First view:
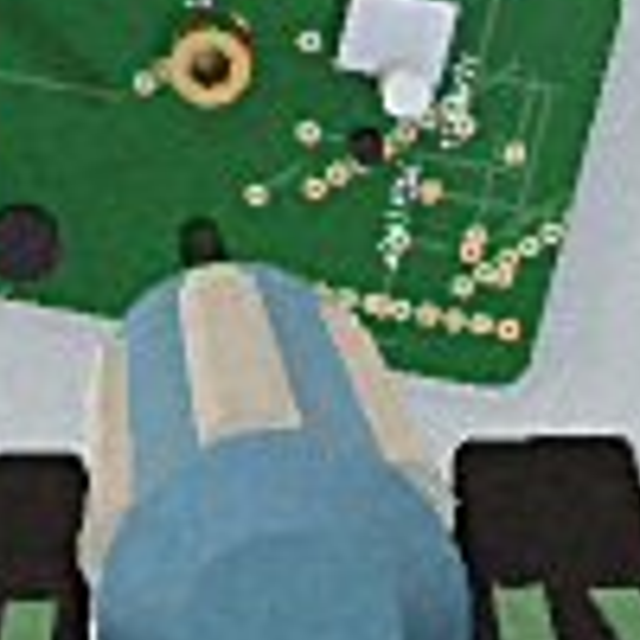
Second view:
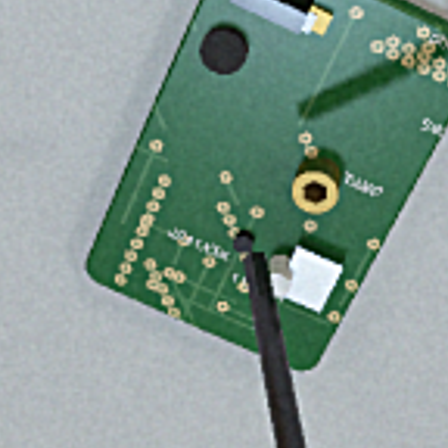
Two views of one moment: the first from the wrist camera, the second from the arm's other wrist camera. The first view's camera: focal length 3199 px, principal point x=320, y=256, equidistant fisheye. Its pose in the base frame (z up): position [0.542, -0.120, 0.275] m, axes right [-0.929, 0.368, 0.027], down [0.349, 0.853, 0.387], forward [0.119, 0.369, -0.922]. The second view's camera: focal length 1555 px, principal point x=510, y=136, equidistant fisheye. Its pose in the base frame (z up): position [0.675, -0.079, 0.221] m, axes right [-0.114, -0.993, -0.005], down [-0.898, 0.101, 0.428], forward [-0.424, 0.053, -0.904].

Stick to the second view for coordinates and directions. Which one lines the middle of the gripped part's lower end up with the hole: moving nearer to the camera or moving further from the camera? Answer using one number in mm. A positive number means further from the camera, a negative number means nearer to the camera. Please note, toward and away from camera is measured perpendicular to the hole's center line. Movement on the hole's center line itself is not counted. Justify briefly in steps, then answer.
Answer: The second view: tip at x=255, y=259, hole at x=314, y=192
The first view: tip at x=198, y=234, hole at x=210, y=67
Let g be the gap along the axis, d the offset away from the second view's camera, and s the offset to the right in the second view
s ≈ -5.4 mm
In the second view it looks 10.4 mm out along the axis: 0.47 g + 0.88 d + 0.02 s = 10.4
In the first view it looks -0.7 mm across the axis (right is positive): 1.0 d + 0.01 s = -0.7
Solving: g = 23.6 mm, d = -0.6 mm
Final answer: +0.6
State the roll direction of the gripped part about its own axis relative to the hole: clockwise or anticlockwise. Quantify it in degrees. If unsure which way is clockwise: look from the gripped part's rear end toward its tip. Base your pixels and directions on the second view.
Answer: Hard to tell from this view: somewhere between 5° clockwise and 31° anticlockwise. A closer look or another angle would help.
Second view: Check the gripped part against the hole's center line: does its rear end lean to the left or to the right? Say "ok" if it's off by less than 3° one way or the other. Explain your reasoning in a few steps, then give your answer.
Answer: Tip at x=255, y=259
30 mm back along its center line: x=283, y=409
If it were straight, that would be at x=216, y=390
The difference has a component of 69.4 px to the right
At about 8.76 px/mm, that's 69.4 / 8.76 = 7.9 mm
Its rear end leans asin(7.9 / 30) = 15° that way, so its tip points to the left
Final answer: right
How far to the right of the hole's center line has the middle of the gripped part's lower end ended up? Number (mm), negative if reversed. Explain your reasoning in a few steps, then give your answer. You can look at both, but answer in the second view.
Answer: Tip at x=255, y=259, hole at x=314, y=192
Gap along the axis ≈ 23.2 mm
Pushed straight in, it lands at x=279, y=178
Its miss has a component of 37.6 px to the left
Scale that way ≈ 6.97 px/mm
Offset = 37.6 / 6.97 = 5.4 mm
Final answer: -5.4
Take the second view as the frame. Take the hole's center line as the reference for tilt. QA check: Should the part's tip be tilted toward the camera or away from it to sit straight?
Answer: The tip should be tilted 2° away from the camera.
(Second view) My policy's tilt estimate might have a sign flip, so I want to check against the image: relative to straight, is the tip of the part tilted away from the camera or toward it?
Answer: The tip is tilted toward the camera.
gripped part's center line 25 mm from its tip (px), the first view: x=208, y=279
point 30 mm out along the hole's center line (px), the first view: x=208, y=202
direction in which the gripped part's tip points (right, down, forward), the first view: [-0.06, -0.13, 0.99]
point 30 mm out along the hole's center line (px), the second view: x=287, y=301
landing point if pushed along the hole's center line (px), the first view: x=201, y=128
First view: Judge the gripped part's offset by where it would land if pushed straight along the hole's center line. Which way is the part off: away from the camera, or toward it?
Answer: away
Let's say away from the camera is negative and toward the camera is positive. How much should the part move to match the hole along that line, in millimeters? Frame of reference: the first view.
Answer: +5.4 mm
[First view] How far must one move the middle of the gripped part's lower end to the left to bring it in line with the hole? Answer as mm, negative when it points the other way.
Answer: -0.6
